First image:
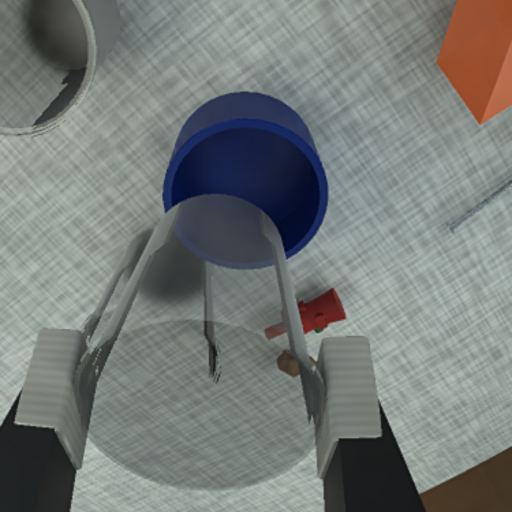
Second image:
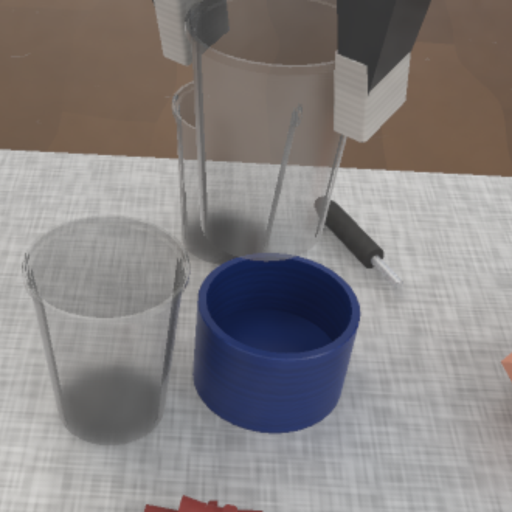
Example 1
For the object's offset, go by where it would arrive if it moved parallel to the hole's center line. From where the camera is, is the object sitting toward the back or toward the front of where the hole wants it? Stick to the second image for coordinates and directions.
back
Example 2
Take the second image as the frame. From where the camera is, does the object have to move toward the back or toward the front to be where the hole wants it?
front
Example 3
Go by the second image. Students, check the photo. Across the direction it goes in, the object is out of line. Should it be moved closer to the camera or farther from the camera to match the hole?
Closer
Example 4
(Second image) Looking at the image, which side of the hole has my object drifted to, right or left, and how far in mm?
Left, 8.7 mm
